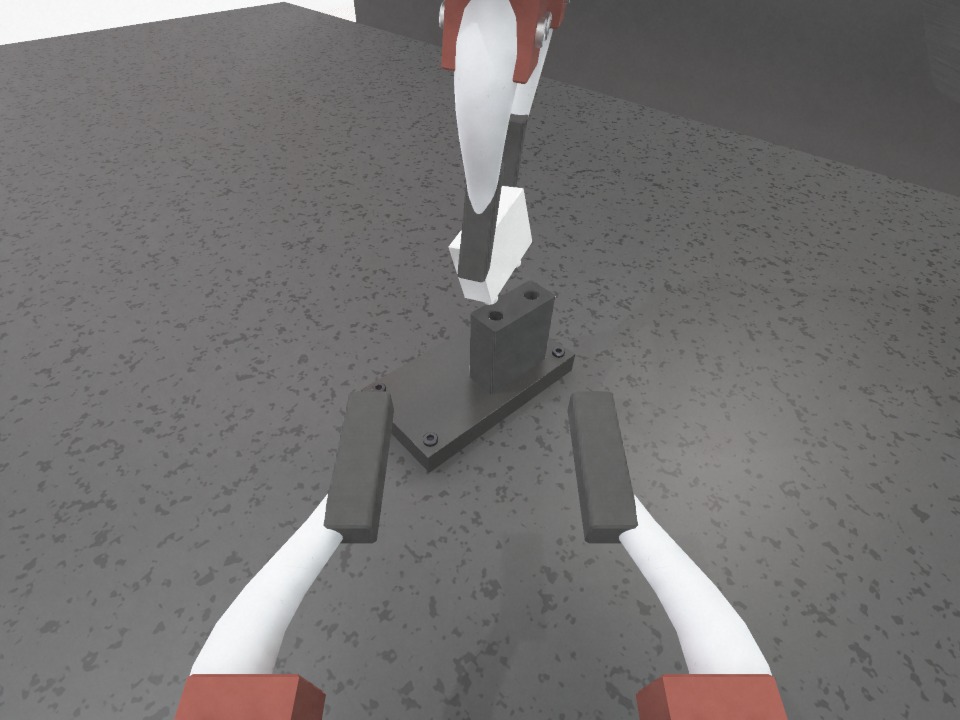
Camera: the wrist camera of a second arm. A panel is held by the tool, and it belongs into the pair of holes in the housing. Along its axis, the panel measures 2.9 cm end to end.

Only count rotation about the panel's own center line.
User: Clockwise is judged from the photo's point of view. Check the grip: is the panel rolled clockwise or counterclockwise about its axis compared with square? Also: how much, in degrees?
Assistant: Clockwise, 18.1 degrees
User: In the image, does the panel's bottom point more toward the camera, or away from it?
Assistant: Away
